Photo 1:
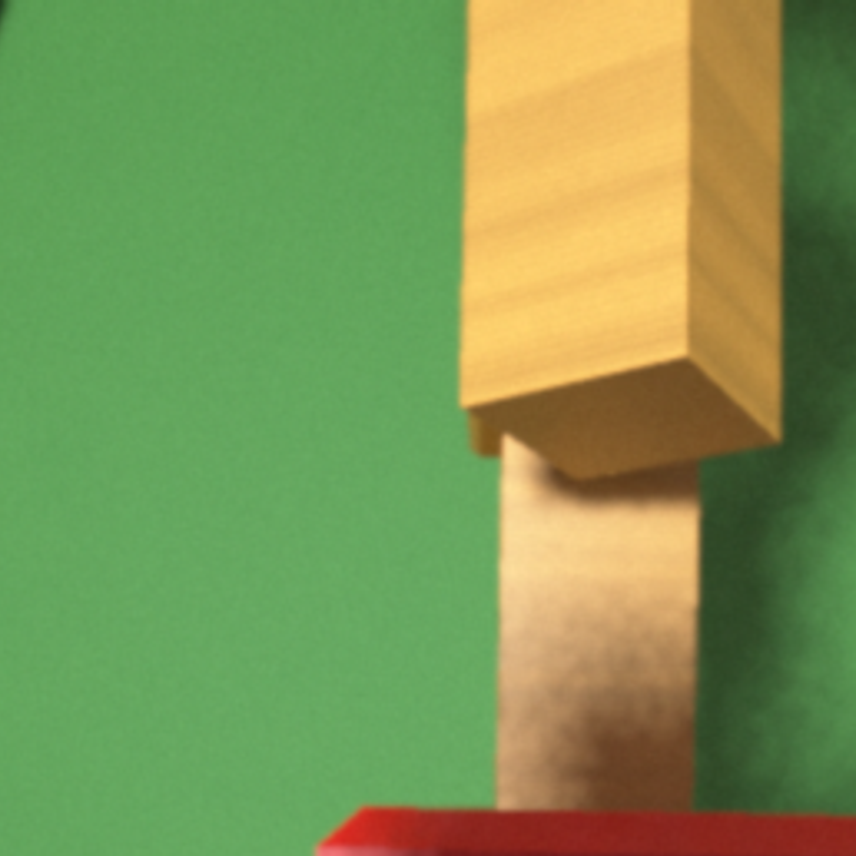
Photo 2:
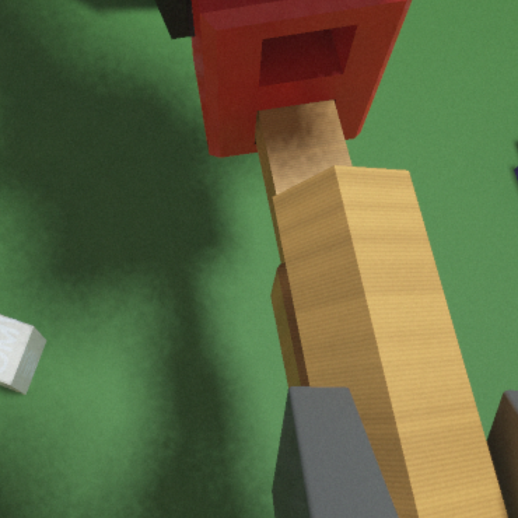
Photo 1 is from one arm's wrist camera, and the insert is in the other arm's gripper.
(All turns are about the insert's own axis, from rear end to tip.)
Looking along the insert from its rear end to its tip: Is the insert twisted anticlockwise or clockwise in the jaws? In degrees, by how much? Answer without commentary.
24° clockwise
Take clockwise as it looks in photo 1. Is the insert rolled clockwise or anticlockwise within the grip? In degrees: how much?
24° anticlockwise
